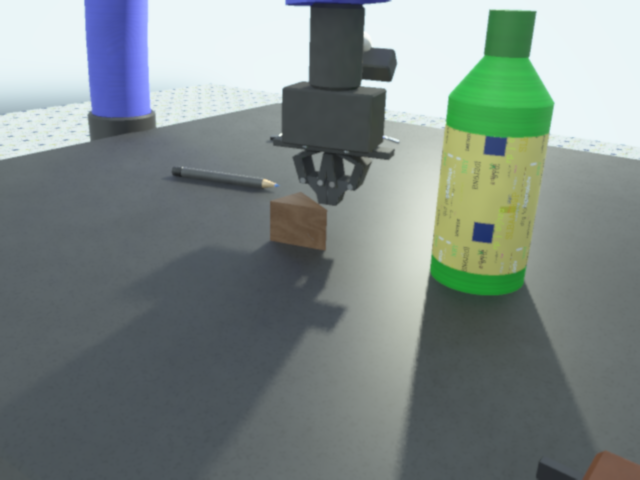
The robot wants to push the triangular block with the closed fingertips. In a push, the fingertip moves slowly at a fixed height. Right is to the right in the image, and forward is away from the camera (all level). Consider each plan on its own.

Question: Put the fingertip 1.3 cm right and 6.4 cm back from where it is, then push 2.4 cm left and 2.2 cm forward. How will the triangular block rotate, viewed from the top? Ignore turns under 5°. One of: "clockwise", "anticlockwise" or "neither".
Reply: neither

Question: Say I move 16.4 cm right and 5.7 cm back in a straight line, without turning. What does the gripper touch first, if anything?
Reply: The bottle

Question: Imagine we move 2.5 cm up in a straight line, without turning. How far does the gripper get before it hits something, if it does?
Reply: All the way

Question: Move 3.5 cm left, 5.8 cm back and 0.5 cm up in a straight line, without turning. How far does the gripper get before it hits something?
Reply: About 0.7 cm
